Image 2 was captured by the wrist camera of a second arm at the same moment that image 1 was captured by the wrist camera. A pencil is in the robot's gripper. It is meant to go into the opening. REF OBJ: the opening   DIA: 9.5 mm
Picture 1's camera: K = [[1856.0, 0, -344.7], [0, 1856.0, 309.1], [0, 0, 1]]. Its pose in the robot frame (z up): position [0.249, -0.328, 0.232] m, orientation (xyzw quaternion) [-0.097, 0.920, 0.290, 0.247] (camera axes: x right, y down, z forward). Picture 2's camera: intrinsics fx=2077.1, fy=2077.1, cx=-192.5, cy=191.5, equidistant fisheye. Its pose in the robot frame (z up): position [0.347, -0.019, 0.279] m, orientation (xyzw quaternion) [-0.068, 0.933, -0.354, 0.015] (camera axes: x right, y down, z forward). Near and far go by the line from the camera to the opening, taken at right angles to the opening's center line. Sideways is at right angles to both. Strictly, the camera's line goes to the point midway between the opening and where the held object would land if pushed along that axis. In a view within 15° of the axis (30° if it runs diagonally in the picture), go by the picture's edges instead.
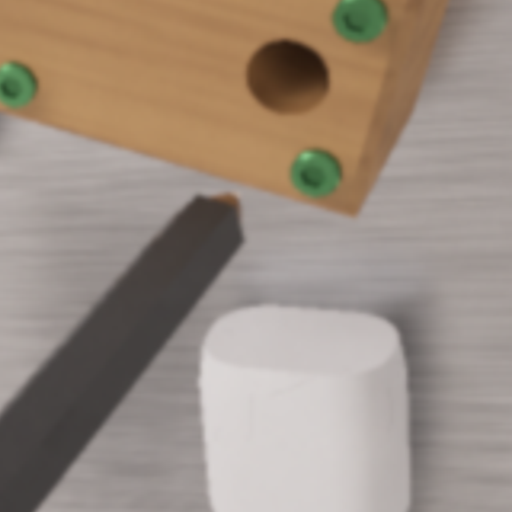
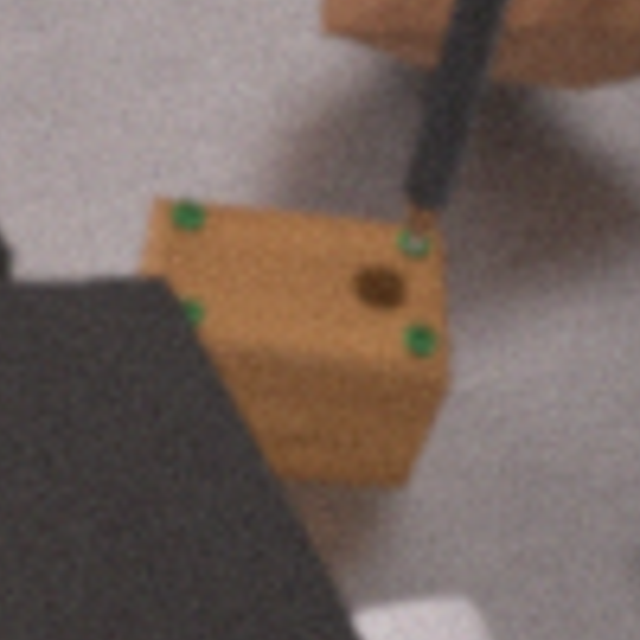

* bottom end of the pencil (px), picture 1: (236, 194)
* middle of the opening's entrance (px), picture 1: (287, 77)
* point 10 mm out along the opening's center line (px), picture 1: (263, 113)
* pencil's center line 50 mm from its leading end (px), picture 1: (81, 381)
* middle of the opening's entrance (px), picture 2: (380, 287)
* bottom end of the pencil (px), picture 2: (412, 249)
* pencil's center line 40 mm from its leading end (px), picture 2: (472, 36)
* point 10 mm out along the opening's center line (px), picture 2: (395, 246)
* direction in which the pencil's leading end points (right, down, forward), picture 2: [-0.02, 0.75, 0.66]
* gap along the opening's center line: 17.2 mm
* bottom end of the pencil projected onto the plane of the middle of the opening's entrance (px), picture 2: (385, 320)
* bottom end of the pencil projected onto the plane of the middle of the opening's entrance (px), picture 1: (279, 129)

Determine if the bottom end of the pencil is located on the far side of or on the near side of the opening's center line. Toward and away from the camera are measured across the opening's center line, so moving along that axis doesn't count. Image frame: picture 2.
near side

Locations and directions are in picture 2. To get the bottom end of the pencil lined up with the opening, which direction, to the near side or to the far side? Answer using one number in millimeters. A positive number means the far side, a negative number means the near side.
6.0

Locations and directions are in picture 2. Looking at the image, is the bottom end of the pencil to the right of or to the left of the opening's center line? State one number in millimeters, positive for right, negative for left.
2.6

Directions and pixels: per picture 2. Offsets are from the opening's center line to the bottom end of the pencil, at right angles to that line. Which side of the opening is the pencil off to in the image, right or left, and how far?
Right, 2.6 mm

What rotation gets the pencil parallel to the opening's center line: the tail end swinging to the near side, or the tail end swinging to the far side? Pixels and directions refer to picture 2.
near side

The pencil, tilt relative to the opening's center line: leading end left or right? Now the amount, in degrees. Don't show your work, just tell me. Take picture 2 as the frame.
right, 2.9 degrees
